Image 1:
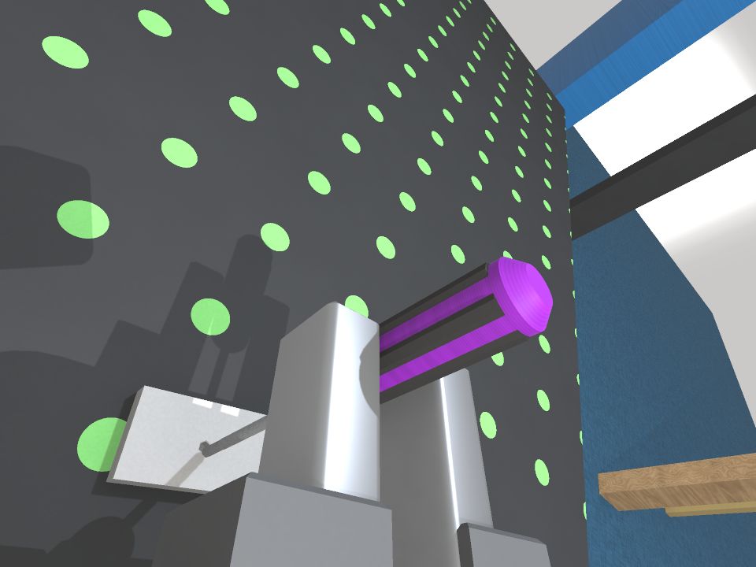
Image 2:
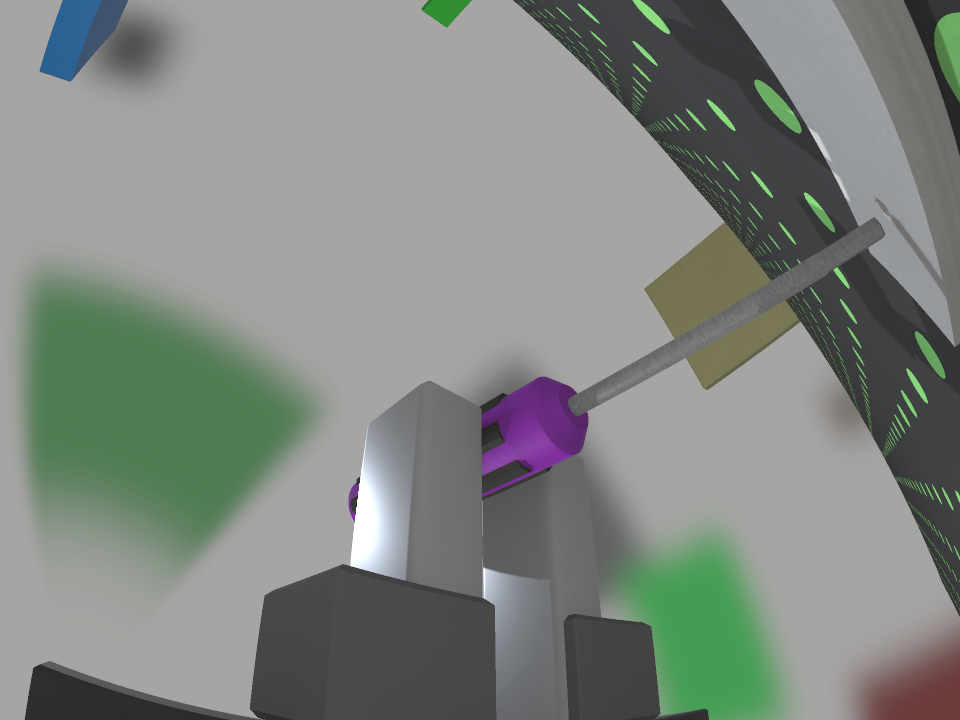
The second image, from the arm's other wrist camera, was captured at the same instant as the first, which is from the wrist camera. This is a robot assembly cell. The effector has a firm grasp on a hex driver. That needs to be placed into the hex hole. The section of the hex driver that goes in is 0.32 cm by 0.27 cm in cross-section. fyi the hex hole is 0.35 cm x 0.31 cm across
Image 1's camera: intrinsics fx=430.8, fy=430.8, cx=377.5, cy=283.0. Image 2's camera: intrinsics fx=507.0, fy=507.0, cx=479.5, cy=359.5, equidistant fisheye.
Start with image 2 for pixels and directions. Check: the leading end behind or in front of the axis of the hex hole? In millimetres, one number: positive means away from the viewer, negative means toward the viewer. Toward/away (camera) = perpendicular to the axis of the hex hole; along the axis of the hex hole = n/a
-1.3

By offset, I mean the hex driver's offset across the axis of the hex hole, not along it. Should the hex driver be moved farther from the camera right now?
Yes

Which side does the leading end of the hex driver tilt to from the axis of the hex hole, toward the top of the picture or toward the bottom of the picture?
down

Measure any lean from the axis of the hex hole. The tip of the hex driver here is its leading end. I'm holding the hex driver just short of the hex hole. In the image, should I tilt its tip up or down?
Up

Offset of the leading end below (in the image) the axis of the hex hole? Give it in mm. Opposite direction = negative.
+1.4

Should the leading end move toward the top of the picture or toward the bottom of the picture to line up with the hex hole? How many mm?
1.4 mm up

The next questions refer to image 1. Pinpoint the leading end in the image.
[206, 452]

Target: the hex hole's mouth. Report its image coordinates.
[204, 447]

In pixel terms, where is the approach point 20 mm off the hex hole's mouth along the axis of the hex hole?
[233, 434]

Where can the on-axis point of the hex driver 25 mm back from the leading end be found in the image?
[252, 429]

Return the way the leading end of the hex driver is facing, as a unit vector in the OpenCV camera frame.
[-0.70, 0.46, 0.54]

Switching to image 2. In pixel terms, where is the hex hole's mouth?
[883, 209]

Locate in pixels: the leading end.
[879, 226]

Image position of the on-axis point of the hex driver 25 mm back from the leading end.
[731, 318]

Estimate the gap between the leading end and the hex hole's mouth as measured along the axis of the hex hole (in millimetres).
2.4

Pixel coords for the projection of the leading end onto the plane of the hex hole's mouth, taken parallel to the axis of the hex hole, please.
[891, 216]

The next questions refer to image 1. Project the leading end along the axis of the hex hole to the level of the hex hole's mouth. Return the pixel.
[203, 453]
